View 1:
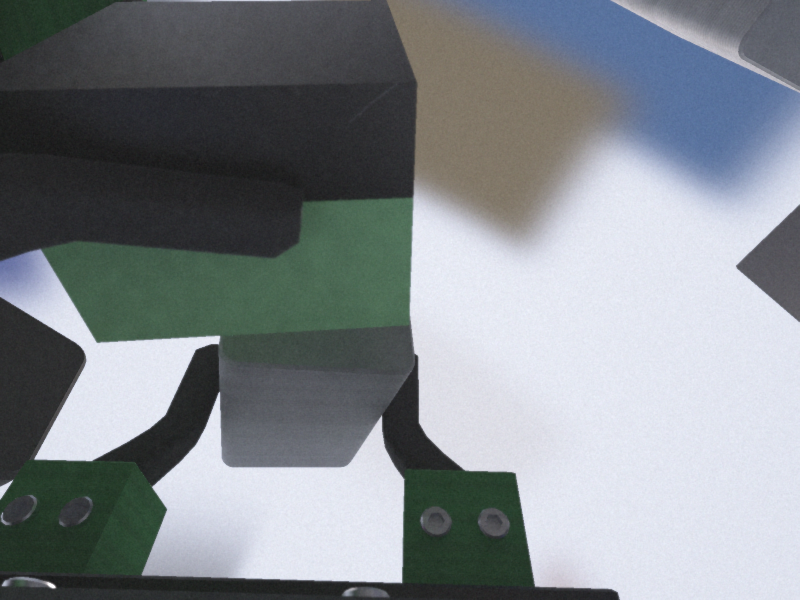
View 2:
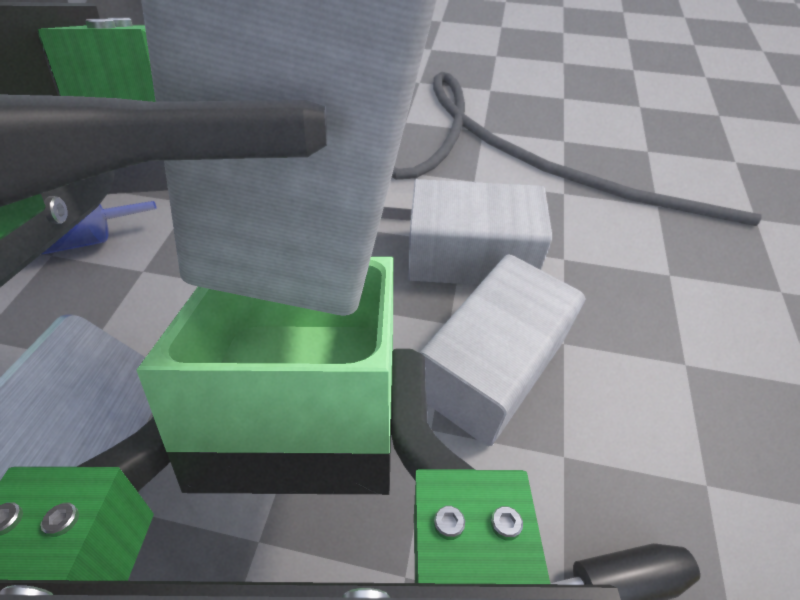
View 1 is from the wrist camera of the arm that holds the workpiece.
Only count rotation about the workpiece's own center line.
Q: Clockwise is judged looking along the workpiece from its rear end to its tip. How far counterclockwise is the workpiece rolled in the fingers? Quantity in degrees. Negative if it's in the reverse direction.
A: -6

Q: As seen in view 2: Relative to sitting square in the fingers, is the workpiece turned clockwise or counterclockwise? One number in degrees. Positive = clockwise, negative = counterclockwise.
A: 6
